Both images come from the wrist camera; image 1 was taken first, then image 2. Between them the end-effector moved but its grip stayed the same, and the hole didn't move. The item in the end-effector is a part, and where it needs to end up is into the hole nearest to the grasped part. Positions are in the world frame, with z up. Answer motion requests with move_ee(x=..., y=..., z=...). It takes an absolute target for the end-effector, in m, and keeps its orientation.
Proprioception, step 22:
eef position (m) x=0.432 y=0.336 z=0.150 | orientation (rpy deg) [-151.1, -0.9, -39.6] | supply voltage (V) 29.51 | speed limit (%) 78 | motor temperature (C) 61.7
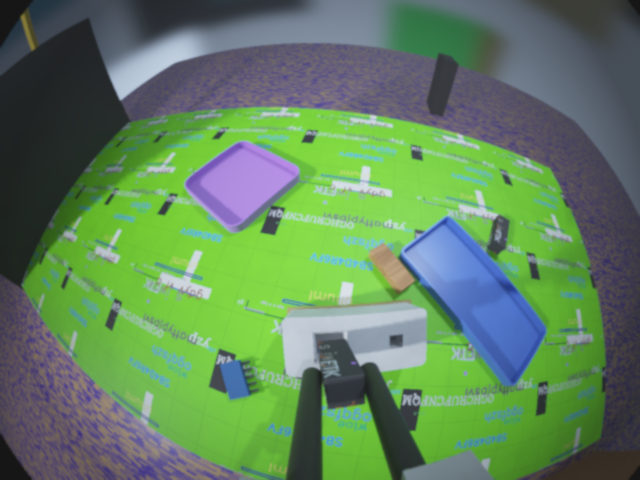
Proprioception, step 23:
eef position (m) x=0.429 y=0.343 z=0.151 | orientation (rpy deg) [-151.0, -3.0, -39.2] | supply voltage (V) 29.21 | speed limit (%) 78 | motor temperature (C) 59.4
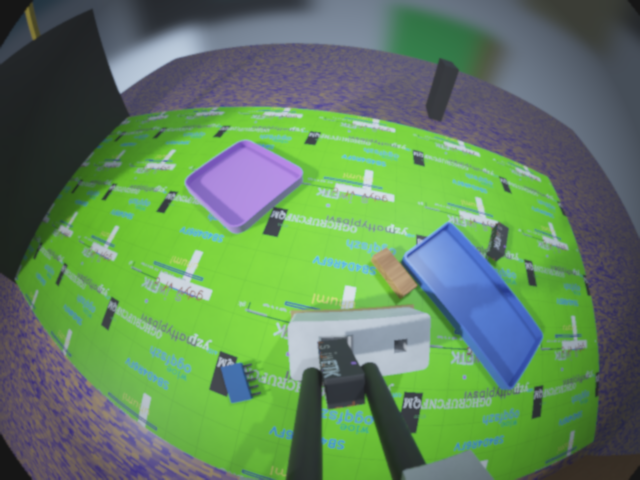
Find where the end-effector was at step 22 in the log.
x=0.432 y=0.336 z=0.150
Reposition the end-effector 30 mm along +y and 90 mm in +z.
move_ee(x=0.429, y=0.373, z=0.241)
